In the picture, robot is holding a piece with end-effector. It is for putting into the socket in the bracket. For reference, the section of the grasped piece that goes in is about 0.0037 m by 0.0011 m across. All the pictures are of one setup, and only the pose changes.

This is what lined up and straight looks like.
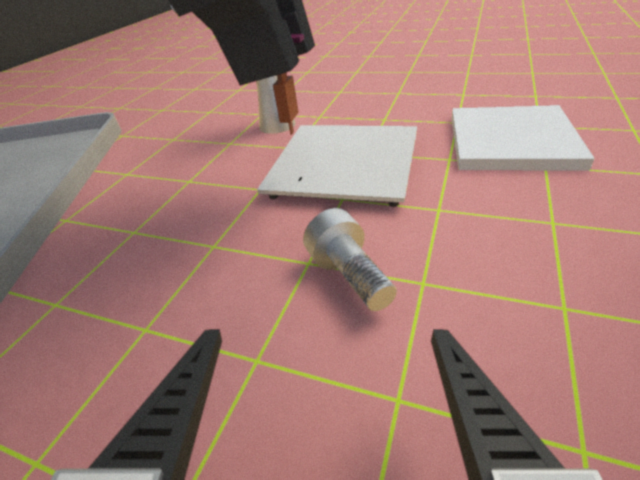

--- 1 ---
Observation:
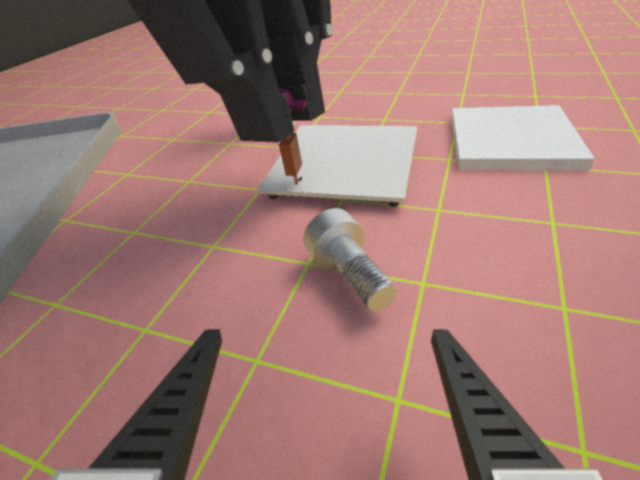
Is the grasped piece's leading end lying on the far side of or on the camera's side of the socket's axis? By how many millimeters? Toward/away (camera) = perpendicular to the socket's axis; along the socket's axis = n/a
Camera's side, 4 mm
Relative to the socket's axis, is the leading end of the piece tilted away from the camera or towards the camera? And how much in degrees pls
0°
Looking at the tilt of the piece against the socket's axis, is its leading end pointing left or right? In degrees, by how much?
Right, 1°
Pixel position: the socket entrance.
(300,178)
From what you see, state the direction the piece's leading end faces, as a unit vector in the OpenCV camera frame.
[0.13, 0.76, 0.64]
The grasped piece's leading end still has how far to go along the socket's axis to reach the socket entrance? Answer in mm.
0 mm

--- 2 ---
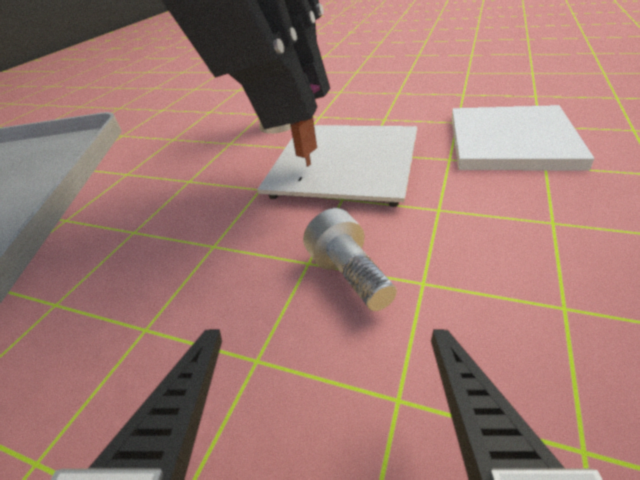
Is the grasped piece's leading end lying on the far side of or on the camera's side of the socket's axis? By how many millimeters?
Far side, 6 mm
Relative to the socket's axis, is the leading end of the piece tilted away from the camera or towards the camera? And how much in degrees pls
Away, 1°
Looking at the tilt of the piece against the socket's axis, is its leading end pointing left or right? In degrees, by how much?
0°
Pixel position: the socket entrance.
(300,178)
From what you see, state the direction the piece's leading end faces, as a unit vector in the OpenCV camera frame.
[0.11, 0.76, 0.65]
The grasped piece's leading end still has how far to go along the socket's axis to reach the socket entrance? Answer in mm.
4 mm

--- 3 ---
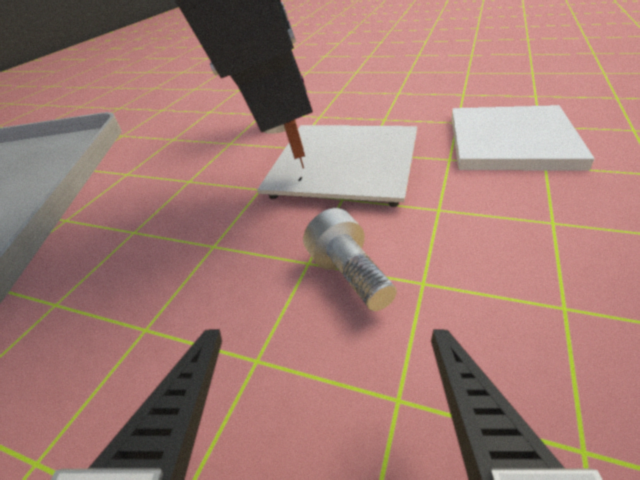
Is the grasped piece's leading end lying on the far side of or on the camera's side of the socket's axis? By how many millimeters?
Camera's side, 1 mm
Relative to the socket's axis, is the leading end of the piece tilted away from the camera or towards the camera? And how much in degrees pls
Towards, 3°
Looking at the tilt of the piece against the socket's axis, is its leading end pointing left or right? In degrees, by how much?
Right, 7°
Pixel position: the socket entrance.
(300,178)
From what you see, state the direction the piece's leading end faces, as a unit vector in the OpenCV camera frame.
[0.23, 0.77, 0.60]
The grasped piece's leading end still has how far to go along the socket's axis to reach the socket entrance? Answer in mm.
7 mm
